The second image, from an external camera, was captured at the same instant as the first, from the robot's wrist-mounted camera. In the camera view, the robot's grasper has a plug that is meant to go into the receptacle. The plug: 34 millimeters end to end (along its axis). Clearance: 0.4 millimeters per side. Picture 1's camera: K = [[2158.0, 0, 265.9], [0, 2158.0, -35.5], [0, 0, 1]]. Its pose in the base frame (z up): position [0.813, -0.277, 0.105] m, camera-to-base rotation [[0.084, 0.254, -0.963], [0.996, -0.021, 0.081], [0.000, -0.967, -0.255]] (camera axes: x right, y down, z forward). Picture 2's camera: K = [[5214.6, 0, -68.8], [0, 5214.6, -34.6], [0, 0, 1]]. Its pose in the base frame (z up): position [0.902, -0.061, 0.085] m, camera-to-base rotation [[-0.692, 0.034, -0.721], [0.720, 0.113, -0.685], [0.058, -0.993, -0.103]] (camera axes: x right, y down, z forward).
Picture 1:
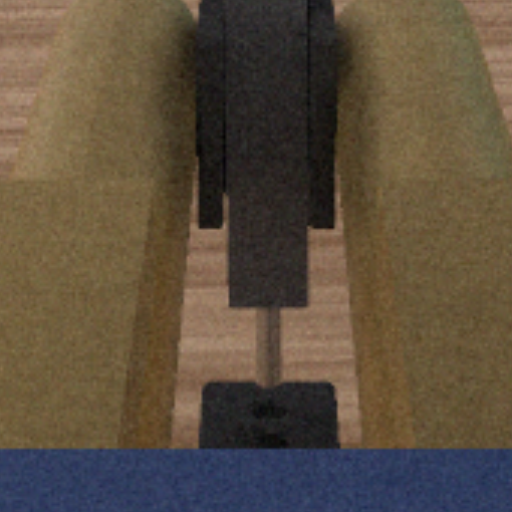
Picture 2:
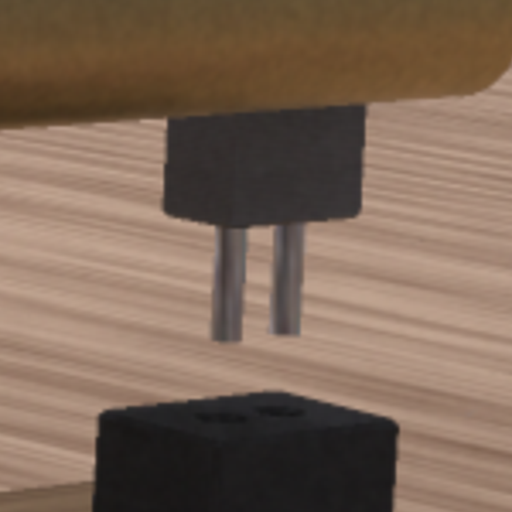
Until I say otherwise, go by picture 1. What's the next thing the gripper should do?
It's lined up and straight, so guide it straight in.
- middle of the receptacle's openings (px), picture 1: [269, 423]
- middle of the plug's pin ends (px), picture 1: [269, 367]
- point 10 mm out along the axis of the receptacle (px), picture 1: [269, 307]
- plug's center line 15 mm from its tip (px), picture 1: [267, 189]
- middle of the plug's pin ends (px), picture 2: [255, 336]
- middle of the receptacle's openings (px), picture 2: [249, 414]
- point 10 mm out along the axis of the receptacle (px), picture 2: [259, 254]
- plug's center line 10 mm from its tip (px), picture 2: [263, 176]
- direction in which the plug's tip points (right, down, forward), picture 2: [-0.05, 0.99, 0.10]
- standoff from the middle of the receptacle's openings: 4.9 mm
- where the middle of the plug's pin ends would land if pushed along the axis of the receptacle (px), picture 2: [250, 414]
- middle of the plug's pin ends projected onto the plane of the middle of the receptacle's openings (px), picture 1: [269, 423]
